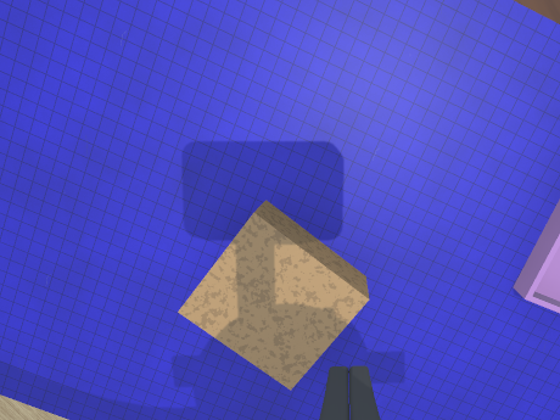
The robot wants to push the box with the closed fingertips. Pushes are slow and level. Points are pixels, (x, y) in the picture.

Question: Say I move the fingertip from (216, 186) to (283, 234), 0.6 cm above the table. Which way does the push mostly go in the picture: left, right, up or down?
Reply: right

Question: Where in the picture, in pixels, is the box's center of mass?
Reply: (278, 293)

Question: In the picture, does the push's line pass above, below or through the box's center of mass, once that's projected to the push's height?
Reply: Above it

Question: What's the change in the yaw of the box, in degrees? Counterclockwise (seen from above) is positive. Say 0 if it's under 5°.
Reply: -22
